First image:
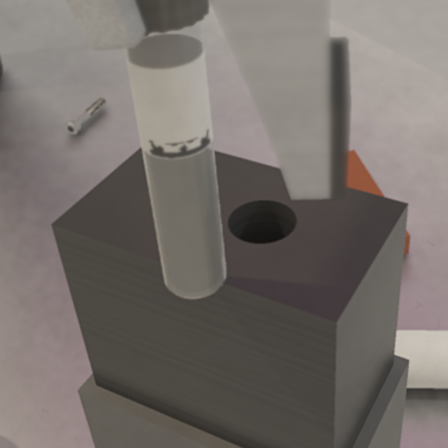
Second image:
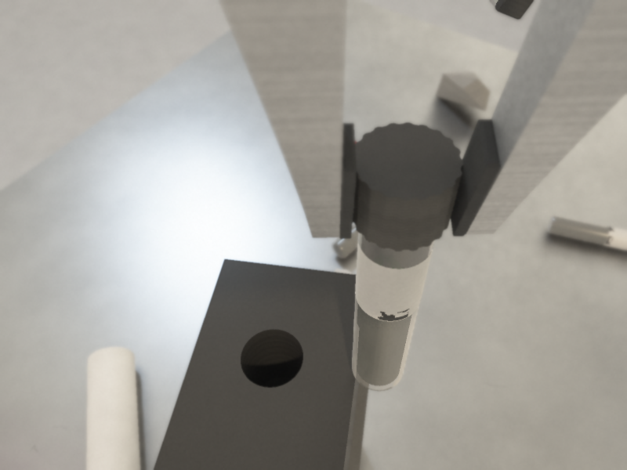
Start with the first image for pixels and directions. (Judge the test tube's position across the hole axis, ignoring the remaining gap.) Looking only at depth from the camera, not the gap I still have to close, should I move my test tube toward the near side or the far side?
Toward the far side.

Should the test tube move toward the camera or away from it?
away

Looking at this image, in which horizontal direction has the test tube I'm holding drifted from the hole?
To the left.
